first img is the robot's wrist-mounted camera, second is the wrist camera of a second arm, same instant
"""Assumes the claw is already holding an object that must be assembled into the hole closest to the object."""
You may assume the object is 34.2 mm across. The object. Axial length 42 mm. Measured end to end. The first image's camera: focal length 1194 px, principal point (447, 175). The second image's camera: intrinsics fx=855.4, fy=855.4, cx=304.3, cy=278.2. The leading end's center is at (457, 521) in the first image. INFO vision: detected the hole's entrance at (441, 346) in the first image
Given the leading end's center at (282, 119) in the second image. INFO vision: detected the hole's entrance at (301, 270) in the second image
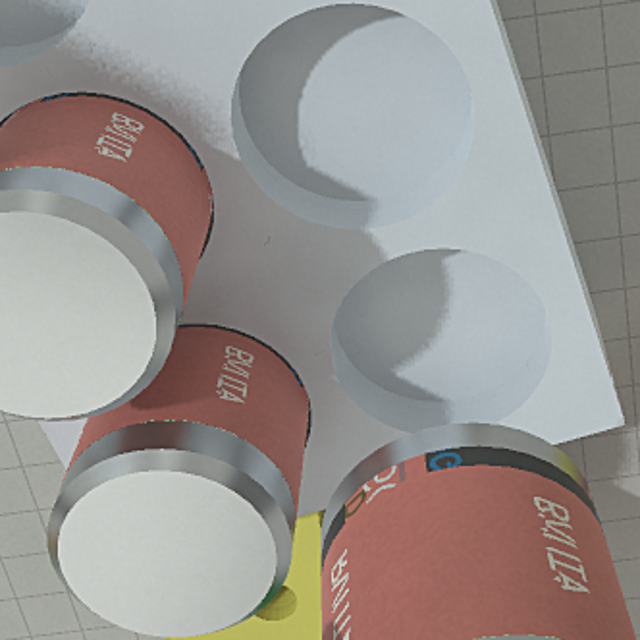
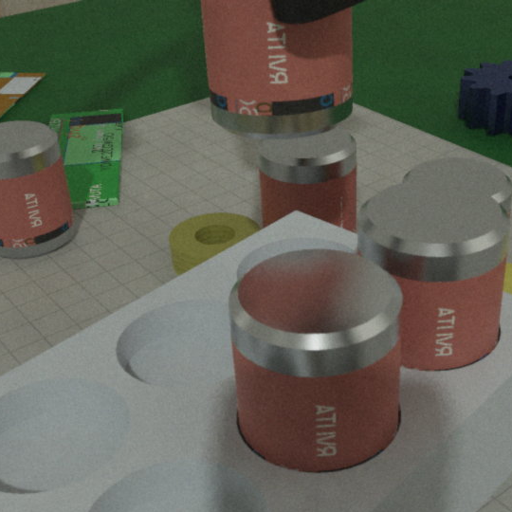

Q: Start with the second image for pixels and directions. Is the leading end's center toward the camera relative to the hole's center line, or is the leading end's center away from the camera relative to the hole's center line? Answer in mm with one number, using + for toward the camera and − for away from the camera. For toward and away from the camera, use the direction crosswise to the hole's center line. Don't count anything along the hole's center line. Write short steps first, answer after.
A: The second image: leading end at (282, 119), hole at (301, 270)
The first image: leading end at (457, 521), hole at (441, 346)
Let g be the gap along the axis, d the offset away from the second image's camera, and s the offset to the right in the second image
s ≈ -3.2 mm
In the second image it looks 37.0 mm out along the axis: 0.85 g + 0.53 d = 37.0
In the first image it looks 0.9 mm across the axis (right is positive): 0.85 d - 0.52 s = 0.9
Solving: g = 44.1 mm, d = -0.9 mm
So: 0.9

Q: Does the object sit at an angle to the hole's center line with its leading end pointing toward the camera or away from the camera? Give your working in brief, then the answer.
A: If it were straight, the object would be seen about 68° from end-on
It's seen about 72° from end-on
Its back end leans 72 - 68 = 4° away from the camera, so its leading end points toward the camera
So: toward

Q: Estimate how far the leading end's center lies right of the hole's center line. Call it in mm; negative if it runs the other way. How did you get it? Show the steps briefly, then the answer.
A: Leading end at (282, 119), hole at (301, 270)
Gap along the axis ≈ 44.3 mm
Pushed straight in, it lands at (289, 272)
Its miss has a component of 11.8 px left
Scale that way ≈ 3.67 px/mm
Offset = 11.8 / 3.67 = 3.2 mm
So: -3.2

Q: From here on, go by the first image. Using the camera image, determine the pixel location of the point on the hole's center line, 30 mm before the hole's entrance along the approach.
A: (447, 468)

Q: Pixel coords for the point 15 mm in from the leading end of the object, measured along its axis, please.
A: (472, 614)

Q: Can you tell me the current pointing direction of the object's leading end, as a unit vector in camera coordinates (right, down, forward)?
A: [-0.11, -0.46, 0.88]

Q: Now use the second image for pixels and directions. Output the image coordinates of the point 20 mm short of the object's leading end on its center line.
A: (278, 35)

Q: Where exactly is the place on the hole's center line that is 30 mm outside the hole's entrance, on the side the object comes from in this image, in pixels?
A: (297, 170)

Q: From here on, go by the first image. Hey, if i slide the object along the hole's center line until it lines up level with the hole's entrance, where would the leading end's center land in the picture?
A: (445, 328)
